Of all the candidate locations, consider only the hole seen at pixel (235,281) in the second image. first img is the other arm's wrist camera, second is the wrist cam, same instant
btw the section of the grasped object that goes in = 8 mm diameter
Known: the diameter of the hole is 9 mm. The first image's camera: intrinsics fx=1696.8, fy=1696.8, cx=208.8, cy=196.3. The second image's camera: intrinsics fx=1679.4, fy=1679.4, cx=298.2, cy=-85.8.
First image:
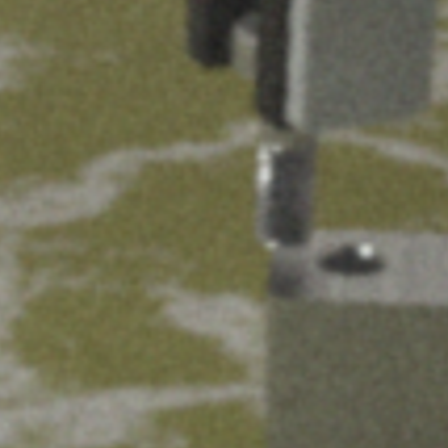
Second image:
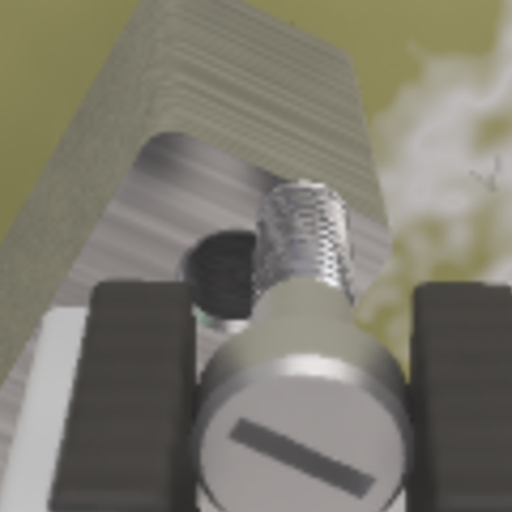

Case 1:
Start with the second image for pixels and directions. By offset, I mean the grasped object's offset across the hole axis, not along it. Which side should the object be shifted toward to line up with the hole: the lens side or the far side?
the far side
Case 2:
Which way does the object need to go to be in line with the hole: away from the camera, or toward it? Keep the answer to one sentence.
It needs to go away from the camera.
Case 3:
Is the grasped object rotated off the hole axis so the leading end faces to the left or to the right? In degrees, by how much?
right, 4 degrees
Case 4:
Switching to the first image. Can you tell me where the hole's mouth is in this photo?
(352, 260)
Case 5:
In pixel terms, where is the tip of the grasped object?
(283, 237)
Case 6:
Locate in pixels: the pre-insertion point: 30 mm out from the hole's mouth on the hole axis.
(358, 43)
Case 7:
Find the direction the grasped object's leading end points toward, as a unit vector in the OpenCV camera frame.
[-0.02, 0.91, 0.42]
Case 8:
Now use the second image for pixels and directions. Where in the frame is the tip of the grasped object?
(303, 219)
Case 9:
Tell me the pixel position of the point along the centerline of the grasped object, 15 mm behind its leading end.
(303, 326)
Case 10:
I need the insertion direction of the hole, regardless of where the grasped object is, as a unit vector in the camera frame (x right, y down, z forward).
[-0.07, -0.36, 0.93]
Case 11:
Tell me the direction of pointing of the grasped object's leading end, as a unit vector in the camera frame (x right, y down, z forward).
[0.01, -0.36, 0.93]
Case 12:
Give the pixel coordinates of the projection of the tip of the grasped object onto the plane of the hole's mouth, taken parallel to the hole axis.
(301, 203)
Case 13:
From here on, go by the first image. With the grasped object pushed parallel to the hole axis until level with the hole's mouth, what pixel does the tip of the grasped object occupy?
(283, 254)
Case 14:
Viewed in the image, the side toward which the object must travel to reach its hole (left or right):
Right
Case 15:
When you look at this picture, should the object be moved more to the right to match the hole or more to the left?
right
